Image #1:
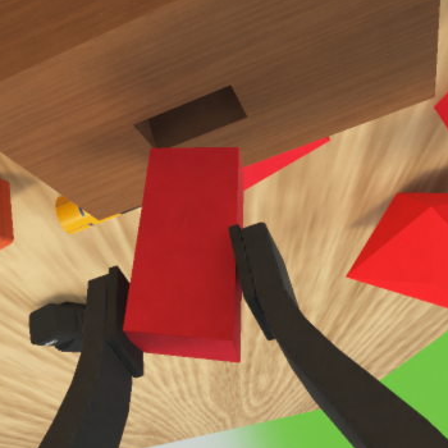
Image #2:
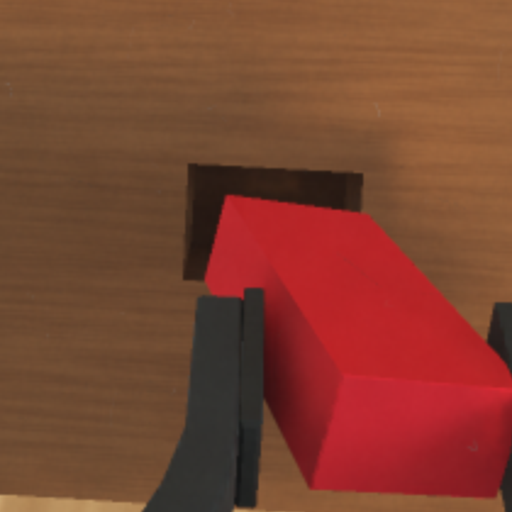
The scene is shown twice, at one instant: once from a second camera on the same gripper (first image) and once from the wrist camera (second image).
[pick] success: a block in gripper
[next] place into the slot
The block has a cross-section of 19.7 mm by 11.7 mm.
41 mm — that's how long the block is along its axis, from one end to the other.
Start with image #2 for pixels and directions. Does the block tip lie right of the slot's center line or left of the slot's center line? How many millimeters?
1.6 mm right

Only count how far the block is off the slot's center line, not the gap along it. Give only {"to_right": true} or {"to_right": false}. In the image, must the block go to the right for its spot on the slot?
{"to_right": false}

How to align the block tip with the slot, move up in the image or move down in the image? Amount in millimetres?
0.1 mm up

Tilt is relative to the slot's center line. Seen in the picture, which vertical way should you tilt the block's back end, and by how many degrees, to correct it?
Up, 12.4°

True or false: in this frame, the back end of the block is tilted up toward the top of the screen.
False

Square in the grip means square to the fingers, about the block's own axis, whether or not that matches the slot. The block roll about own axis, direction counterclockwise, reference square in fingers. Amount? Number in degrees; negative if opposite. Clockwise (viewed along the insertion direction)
-11.5

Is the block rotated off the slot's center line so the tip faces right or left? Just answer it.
Left

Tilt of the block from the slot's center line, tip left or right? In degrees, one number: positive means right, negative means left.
-16.0

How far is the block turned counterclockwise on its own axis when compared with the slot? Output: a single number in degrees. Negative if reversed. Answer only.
-9.8

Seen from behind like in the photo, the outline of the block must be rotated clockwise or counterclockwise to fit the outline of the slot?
counterclockwise

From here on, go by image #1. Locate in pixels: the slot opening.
(191, 121)

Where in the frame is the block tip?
(197, 161)

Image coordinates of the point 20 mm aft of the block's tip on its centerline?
(190, 242)

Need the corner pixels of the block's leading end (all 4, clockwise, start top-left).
(150, 147), (239, 146), (244, 176), (160, 175)

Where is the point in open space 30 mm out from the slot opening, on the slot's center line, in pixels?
(229, 238)

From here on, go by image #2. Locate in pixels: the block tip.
(286, 245)

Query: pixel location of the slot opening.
(272, 226)

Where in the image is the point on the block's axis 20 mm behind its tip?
(342, 325)

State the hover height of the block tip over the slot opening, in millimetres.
10.8

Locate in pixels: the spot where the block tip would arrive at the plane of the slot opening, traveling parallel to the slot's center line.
(284, 227)

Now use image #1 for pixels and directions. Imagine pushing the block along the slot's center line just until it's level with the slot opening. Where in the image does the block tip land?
(185, 123)
